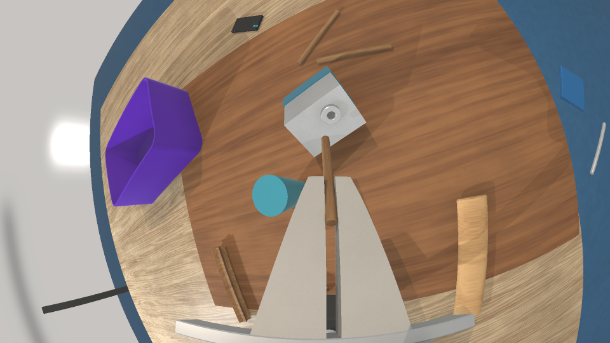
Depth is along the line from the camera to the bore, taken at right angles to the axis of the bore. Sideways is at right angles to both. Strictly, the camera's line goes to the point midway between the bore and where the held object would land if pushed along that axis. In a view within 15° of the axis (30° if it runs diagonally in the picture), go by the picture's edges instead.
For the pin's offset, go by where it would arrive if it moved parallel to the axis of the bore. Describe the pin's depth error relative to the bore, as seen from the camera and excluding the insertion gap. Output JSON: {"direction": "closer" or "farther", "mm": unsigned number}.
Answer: {"direction": "farther", "mm": 9.7}
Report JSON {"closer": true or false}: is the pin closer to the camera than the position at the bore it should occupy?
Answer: {"closer": false}
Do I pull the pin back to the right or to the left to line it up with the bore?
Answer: right
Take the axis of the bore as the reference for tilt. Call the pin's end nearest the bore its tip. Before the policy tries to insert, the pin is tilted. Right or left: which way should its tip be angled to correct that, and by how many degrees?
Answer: Left, 5 degrees
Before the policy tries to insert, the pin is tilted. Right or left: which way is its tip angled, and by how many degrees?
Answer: Right, 5 degrees
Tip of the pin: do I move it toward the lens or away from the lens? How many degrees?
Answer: Toward the lens, 3°
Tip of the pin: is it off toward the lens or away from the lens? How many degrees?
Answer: Away from the lens, 3°
